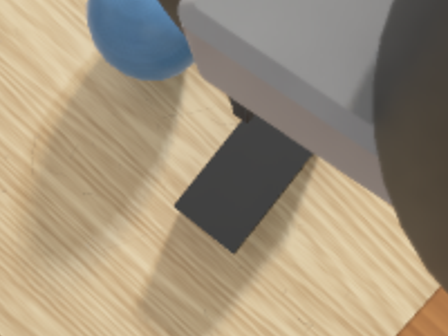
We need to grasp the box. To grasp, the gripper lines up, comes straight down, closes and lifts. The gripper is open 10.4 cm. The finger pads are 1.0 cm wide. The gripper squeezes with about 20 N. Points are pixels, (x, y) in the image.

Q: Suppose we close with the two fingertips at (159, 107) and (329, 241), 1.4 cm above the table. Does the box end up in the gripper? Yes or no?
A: Yes
